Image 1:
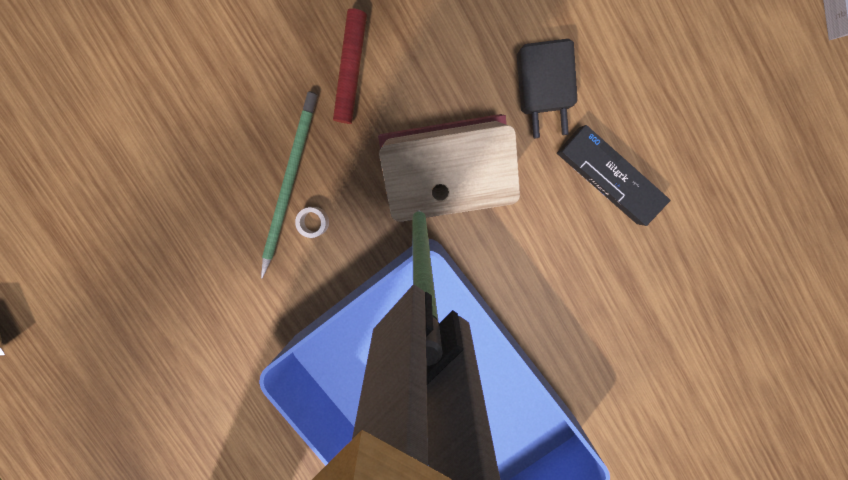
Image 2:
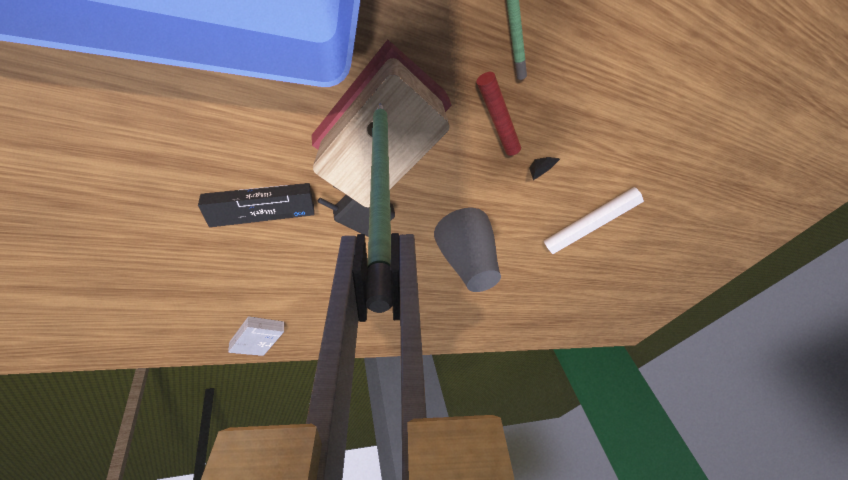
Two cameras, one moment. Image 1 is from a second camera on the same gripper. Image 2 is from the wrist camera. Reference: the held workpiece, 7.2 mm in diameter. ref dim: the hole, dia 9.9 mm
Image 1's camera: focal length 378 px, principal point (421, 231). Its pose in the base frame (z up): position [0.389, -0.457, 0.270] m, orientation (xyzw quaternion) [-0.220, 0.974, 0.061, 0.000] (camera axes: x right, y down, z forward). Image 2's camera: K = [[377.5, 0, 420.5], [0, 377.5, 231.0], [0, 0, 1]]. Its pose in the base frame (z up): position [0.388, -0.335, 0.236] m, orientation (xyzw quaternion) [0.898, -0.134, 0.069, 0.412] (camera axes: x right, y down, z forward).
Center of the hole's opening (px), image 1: (440, 192)
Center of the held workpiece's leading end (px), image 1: (418, 210)
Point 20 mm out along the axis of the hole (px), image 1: (442, 202)
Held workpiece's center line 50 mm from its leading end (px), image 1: (420, 238)
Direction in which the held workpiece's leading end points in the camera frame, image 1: [-0.02, -0.31, 0.95]
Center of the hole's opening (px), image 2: (375, 130)
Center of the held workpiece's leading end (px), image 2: (380, 103)
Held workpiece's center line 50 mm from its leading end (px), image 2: (380, 148)
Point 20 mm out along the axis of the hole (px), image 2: (374, 145)
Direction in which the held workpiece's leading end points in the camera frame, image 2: [-0.08, -0.65, 0.76]
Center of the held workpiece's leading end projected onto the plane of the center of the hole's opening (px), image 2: (380, 102)
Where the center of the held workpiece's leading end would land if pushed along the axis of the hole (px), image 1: (418, 209)
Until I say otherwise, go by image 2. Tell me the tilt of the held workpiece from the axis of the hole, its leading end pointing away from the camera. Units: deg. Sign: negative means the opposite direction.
-2
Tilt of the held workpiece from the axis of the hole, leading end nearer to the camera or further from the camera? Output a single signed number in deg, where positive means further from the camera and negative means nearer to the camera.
-2
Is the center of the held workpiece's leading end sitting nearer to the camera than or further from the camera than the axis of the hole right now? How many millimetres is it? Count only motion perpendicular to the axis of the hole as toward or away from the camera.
Nearer, 16.2 mm
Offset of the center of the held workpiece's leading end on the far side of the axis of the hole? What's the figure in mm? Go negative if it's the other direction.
-16.2
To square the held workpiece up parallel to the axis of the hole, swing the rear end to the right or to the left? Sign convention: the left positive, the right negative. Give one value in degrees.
+1
